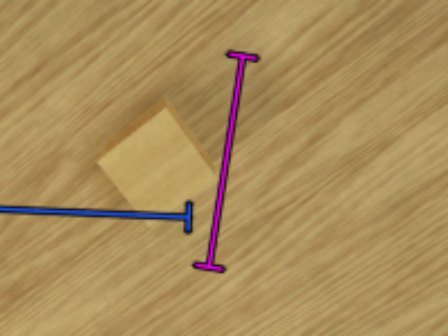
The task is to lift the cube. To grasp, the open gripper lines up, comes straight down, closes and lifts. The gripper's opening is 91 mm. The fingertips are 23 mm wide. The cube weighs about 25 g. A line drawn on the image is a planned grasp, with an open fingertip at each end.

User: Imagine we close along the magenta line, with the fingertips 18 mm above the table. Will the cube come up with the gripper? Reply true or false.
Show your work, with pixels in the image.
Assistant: Open fingertips: (209, 267) and (242, 56)
Way in: clear.
The fingers overlap it by 17 mm from their tips.
They meet a corner or a slope.
That's too steep for friction to hold.
Answer: false
